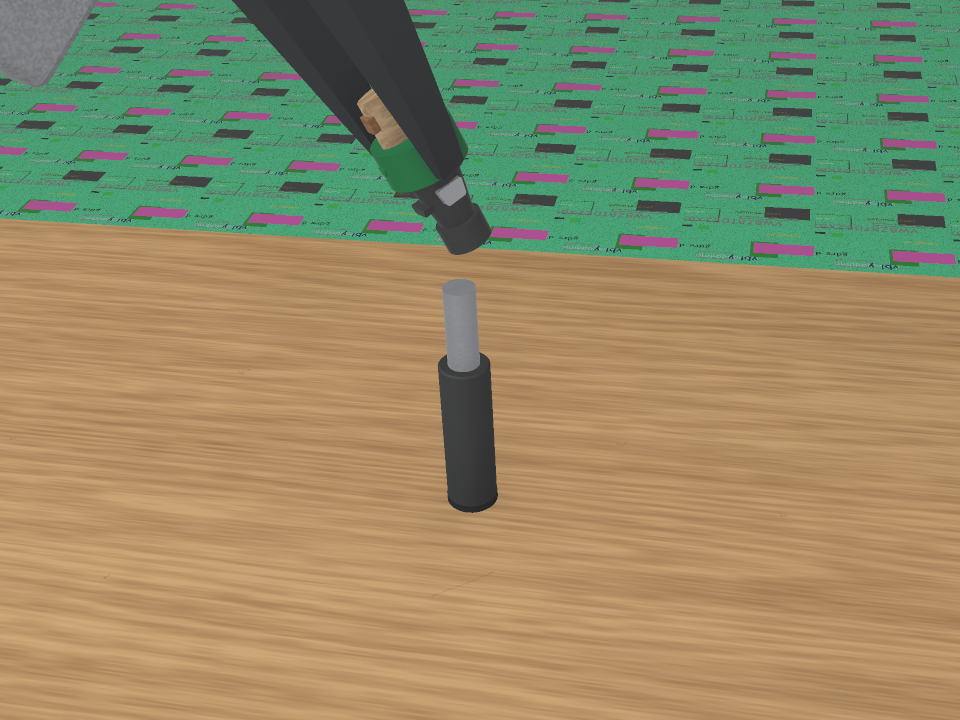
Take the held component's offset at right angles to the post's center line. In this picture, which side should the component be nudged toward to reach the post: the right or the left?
It should be nudged toward the left.

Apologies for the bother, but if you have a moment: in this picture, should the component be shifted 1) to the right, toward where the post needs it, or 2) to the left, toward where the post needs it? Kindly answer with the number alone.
2

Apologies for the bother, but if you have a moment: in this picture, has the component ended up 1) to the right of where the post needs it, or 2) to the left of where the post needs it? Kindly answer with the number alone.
1

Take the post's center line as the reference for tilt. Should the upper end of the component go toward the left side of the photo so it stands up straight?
No

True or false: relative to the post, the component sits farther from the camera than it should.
True

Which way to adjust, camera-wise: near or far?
Near.
